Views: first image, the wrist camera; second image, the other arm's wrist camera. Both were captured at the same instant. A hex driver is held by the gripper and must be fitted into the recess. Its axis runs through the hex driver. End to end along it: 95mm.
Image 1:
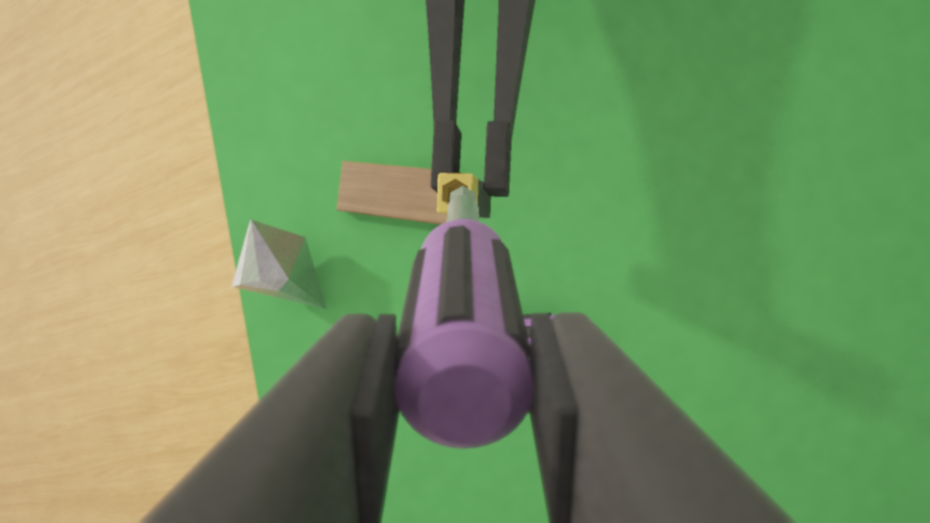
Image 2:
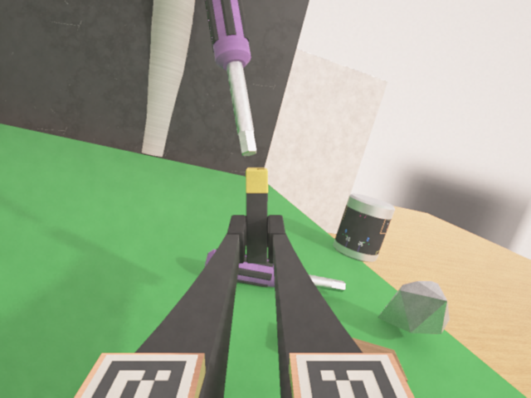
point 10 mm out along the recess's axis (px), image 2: (256, 147)
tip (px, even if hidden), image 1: (463, 199)

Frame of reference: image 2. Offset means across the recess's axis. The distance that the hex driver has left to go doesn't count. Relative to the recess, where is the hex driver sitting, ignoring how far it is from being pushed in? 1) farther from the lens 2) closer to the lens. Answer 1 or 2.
1

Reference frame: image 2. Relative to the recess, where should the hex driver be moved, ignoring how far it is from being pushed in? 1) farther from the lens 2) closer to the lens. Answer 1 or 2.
2
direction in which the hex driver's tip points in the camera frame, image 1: [0.00, -0.34, 0.94]
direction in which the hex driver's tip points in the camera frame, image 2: [0.17, 0.98, -0.11]
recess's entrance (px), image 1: (454, 193)
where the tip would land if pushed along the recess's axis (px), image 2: (249, 168)

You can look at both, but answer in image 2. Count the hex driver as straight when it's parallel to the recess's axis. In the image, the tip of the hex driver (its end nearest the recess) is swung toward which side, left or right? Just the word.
right
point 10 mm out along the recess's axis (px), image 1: (448, 190)
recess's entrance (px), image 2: (256, 168)
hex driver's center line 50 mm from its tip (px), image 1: (463, 267)

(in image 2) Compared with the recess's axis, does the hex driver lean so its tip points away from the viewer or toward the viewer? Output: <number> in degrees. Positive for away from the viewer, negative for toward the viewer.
-18

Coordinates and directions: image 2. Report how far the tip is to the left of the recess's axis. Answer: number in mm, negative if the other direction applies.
3.4

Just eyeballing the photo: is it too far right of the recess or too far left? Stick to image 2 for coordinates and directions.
It's too far left.
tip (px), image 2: (249, 153)
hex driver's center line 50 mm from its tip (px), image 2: (232, 53)
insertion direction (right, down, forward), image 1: [0.16, -0.03, 0.99]
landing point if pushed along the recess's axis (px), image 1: (467, 200)

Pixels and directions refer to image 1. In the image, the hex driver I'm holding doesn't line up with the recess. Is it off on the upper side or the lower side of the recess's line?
lower

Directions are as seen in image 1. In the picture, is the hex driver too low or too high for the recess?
It's too low in the picture.
